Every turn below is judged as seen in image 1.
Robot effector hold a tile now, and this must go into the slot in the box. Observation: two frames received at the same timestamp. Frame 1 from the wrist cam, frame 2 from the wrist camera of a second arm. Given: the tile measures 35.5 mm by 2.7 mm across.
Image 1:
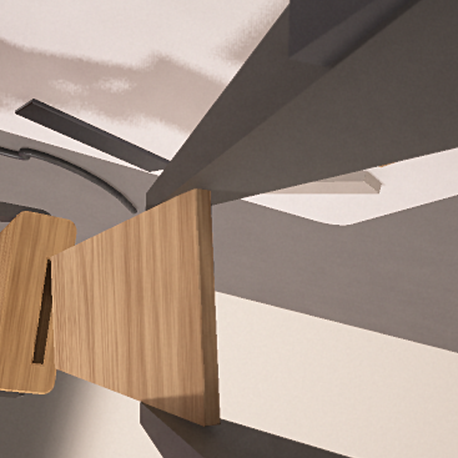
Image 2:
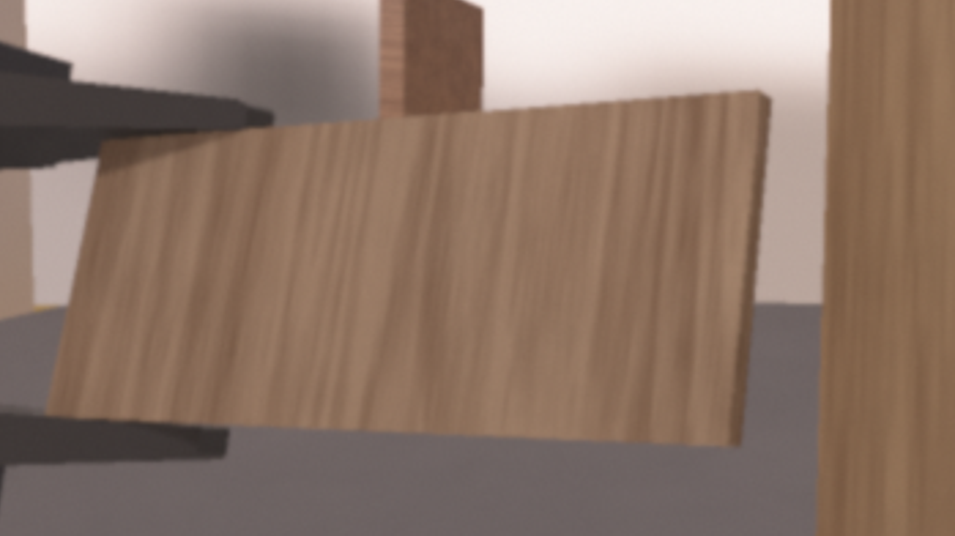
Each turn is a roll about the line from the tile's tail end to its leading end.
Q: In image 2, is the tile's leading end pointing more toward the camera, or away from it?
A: toward
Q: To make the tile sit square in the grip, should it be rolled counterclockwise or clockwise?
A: clockwise
